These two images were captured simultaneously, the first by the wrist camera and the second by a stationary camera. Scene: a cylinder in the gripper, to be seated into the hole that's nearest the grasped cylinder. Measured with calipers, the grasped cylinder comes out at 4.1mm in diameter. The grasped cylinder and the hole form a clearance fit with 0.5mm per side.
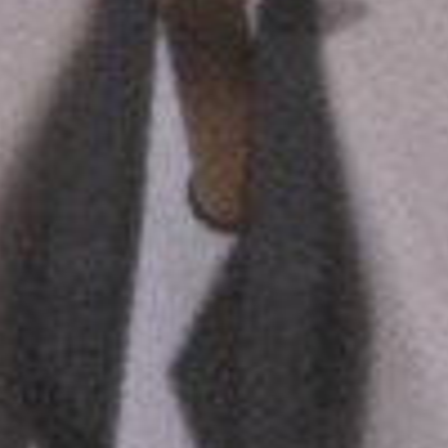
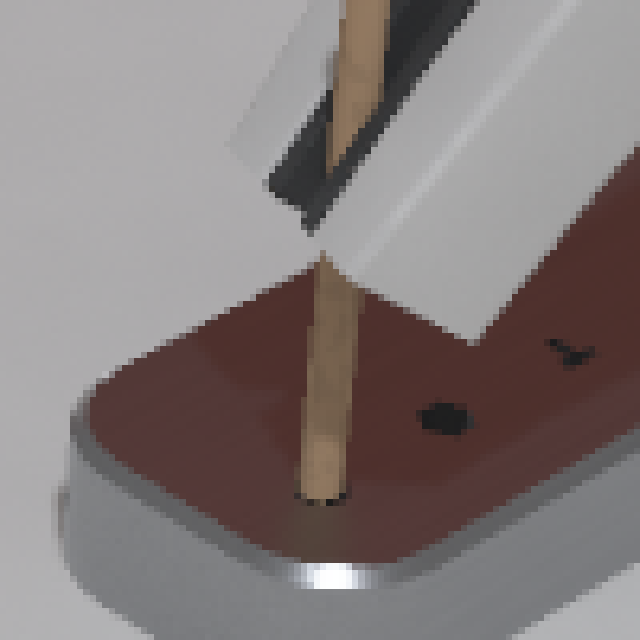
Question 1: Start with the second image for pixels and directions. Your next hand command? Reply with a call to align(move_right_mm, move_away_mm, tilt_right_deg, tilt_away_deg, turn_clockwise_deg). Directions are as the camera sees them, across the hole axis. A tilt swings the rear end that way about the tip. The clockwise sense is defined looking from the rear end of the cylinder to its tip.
align(0.2, 0.1, 0, 0, 0)
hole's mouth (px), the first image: (231, 190)
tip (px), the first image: (232, 186)
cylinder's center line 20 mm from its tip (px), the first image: (217, 94)
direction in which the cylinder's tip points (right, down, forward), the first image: [0.05, 0.39, 0.92]
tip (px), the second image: (319, 488)
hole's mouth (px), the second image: (321, 489)
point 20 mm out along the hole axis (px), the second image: (340, 302)
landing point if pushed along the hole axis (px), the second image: (319, 489)
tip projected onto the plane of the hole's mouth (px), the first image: (232, 186)

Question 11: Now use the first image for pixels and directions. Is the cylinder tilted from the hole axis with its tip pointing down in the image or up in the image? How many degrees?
0.0°
